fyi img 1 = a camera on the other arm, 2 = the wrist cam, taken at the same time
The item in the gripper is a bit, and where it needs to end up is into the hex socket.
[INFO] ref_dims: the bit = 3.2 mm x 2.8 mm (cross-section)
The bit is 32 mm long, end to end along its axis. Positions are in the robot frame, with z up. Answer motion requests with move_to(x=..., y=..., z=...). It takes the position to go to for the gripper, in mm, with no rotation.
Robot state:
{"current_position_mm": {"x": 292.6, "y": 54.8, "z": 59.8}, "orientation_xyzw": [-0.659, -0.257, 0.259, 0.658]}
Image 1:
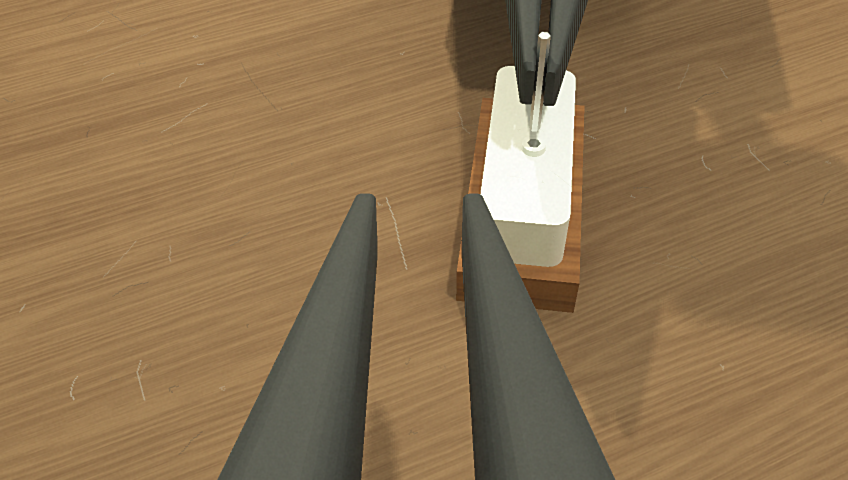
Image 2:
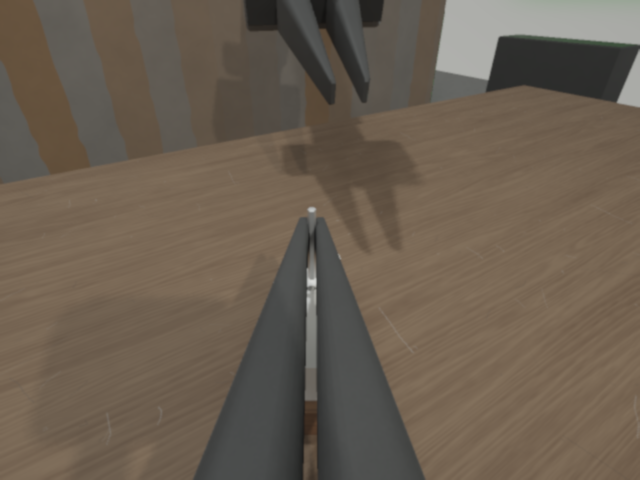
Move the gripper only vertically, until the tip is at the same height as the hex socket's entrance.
move_to(x=292.6, y=54.8, z=54.2)
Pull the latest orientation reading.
[-0.659, -0.257, 0.259, 0.658]
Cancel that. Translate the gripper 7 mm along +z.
move_to(x=292.6, y=54.8, z=66.8)
